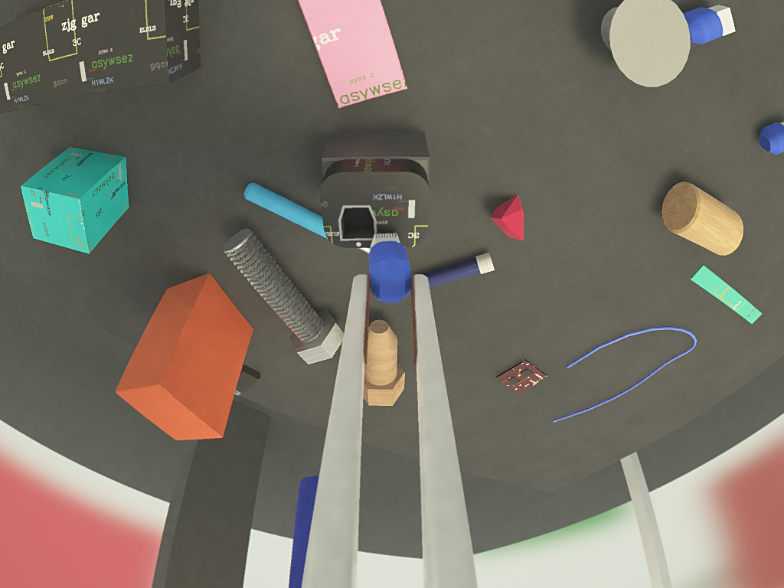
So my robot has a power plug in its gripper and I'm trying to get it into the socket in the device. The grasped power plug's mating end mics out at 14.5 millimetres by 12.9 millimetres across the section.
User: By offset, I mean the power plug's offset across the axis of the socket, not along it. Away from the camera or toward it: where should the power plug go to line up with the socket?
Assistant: Toward it
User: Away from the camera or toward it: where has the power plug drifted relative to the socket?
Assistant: Away from it
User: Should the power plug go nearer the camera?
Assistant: Yes
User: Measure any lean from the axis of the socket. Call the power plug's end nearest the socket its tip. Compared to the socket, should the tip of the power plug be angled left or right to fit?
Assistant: Right.
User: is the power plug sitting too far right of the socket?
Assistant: yes
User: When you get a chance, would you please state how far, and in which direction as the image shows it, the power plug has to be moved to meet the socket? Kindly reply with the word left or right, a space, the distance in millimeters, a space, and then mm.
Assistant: left 13 mm
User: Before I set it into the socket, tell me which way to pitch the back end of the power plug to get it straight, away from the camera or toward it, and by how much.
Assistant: Away from the camera by 7°
